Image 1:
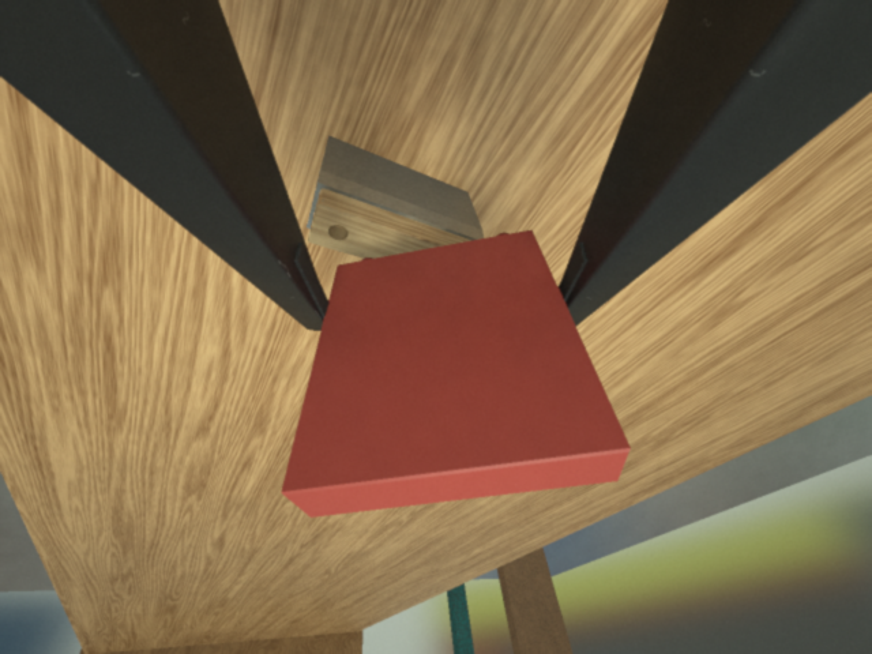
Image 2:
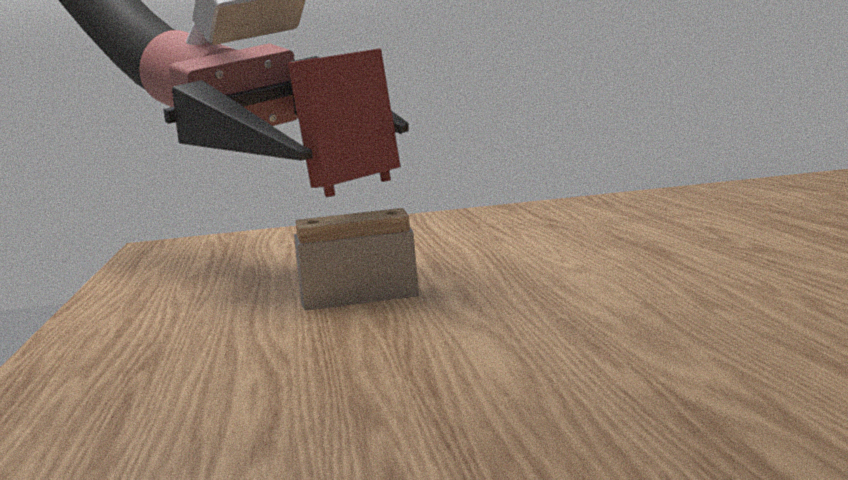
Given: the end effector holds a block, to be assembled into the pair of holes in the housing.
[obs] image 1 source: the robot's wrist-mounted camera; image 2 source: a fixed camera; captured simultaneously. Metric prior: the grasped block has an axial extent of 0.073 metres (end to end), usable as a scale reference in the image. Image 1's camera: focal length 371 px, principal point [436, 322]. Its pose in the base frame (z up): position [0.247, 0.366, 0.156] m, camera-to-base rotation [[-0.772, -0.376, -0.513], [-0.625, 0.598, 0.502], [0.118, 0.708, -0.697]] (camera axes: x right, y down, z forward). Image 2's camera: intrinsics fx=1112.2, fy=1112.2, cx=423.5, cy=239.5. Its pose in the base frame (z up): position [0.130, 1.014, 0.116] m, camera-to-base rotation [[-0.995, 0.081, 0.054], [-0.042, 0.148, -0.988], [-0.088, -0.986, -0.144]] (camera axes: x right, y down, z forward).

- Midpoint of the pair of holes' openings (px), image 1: [398, 251]
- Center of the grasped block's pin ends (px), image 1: [435, 252]
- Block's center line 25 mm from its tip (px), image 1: [439, 304]
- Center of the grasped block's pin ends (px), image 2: [359, 188]
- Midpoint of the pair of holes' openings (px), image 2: [352, 217]
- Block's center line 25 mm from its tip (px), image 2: [351, 143]
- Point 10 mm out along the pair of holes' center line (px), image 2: [350, 199]
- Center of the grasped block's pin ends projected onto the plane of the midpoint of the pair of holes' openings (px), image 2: [360, 209]
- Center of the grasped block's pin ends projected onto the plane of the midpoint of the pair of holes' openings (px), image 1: [433, 227]
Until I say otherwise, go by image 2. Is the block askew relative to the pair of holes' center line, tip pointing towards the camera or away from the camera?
Towards
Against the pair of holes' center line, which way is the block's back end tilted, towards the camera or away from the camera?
Away
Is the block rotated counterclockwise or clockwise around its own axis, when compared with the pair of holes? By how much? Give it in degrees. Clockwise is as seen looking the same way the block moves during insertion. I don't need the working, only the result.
36° counterclockwise
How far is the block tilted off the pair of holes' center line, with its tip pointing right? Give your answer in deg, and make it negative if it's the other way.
6
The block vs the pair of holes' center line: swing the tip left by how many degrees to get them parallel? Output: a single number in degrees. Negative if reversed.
6
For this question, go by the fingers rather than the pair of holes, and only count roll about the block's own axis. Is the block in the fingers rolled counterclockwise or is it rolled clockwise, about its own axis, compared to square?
Counterclockwise
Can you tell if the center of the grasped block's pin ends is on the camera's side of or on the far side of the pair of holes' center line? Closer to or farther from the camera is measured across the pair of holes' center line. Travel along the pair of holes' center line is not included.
Far side
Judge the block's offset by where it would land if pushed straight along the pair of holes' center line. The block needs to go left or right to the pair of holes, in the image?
Left
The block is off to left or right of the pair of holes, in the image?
Right
